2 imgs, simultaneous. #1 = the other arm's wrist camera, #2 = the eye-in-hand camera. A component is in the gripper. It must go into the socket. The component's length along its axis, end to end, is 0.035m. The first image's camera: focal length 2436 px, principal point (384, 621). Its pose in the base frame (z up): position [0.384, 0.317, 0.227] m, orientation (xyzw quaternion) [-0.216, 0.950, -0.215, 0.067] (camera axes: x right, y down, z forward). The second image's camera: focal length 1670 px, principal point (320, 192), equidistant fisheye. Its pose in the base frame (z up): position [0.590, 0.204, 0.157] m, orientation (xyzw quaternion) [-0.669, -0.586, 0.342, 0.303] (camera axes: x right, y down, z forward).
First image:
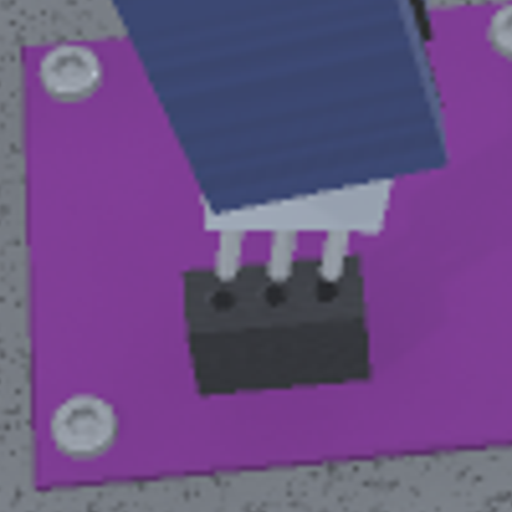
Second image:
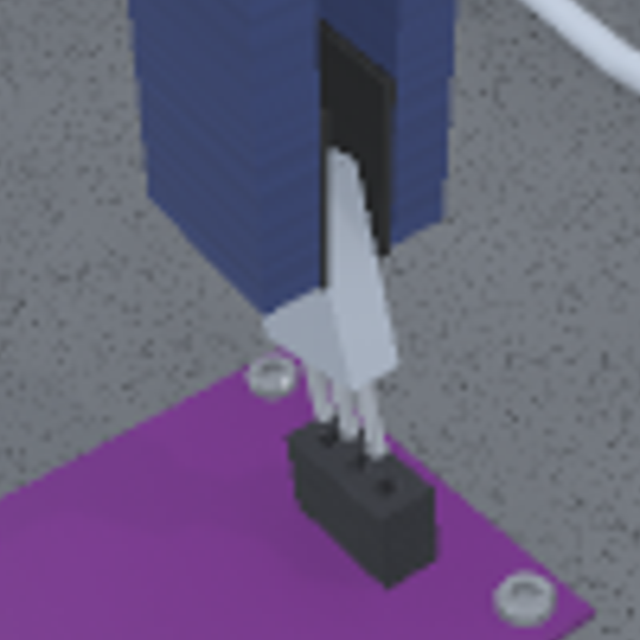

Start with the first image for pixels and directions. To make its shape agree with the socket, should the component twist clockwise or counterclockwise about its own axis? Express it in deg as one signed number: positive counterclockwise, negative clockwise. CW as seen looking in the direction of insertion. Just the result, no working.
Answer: -0.4

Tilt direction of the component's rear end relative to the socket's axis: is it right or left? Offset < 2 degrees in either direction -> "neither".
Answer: Right

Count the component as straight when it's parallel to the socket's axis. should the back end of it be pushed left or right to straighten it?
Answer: left
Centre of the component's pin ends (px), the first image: (278, 271)
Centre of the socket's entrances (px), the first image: (273, 293)
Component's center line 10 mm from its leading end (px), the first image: (289, 210)
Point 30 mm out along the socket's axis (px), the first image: (247, 101)
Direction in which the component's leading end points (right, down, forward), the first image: [-0.14, 0.44, 0.89]
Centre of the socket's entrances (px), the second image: (358, 461)
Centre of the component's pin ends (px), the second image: (351, 433)
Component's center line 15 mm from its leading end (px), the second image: (323, 319)
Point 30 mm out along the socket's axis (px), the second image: (331, 248)
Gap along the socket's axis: 3.8 mm
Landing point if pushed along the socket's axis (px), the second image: (354, 457)
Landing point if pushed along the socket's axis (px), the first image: (281, 293)

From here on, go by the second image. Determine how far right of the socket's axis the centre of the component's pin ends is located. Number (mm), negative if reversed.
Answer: -0.4

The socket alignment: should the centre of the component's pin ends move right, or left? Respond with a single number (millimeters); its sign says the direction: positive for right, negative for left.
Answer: +0.4
